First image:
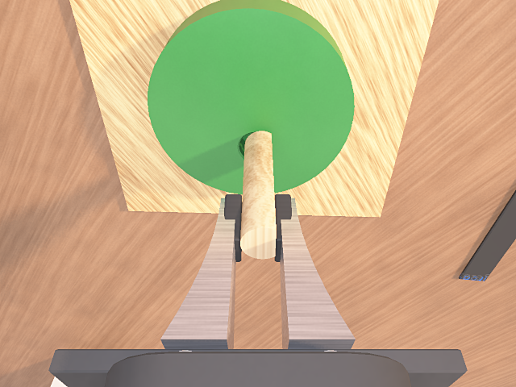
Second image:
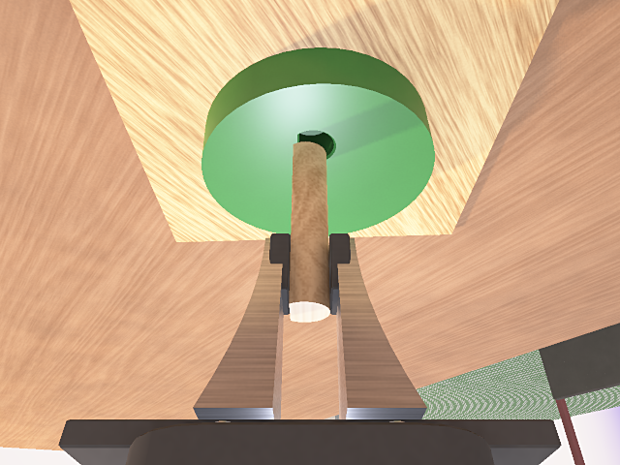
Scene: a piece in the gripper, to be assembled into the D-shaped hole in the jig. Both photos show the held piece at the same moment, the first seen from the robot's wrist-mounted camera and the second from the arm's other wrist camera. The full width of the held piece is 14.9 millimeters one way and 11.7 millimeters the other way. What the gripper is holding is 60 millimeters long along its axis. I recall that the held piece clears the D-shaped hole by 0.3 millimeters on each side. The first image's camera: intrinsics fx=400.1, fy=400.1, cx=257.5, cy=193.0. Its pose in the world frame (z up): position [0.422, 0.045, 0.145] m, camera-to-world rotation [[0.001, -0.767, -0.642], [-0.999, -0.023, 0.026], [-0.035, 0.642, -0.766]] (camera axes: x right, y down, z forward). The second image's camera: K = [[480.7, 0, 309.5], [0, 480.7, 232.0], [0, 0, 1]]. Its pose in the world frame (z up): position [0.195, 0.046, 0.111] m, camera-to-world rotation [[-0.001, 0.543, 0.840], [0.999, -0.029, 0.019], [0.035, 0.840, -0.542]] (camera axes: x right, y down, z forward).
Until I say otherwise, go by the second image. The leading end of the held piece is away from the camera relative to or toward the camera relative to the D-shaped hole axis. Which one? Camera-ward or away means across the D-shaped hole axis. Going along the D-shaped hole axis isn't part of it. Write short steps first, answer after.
The second image: tip at (305, 156), D-shaped hole at (312, 147)
The first image: tip at (261, 145), D-shaped hole at (256, 148)
Let g be the gap along the axis, d the offset away from the second image's camera, and s the offset to the right in the second image
s ≈ -2.6 mm
In the second image it looks 3.0 mm out along the axis: 0.73 g + 0.68 d + 0.01 s = 3.0
In the first image it looks -1.3 mm out along the axis: 0.55 g - 0.83 d + 0.07 s = -1.3
Solving: g = 1.8 mm, d = 2.5 mm
So: away

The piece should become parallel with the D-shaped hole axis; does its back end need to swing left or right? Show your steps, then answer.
Tip at (305, 156)
50 mm back along its center line: (304, 282)
If it were straight, that would be at (310, 281)
The difference has a component of 5.8 px left
At about 3.33 px/mm, that's 5.8 / 3.33 = 1.7 mm
Its back end leans asin(1.7 / 50) = 2° that way, so its tip points right
So: right

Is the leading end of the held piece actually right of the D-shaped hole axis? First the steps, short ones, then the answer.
Tip at (305, 156), D-shaped hole at (312, 147)
Gap along the axis ≈ 1.8 mm
Pushed straight in, it lands at (305, 152)
Its miss has a component of 7.2 px left
Scale that way ≈ 2.8 px/mm
Offset = 7.2 / 2.8 = 2.6 mm
So: no

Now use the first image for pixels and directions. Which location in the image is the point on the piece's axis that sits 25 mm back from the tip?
(261, 179)

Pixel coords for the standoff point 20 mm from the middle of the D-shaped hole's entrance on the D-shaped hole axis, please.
(254, 174)

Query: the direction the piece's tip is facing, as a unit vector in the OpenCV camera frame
[0.00, -0.64, 0.77]

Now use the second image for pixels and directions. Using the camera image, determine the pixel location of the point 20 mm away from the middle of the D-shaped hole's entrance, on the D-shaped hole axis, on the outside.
(314, 192)

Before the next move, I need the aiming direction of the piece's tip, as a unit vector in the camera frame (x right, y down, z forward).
[0.00, -0.84, 0.54]

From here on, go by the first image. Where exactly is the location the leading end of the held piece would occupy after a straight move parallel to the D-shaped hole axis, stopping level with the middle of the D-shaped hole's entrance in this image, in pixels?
(261, 143)
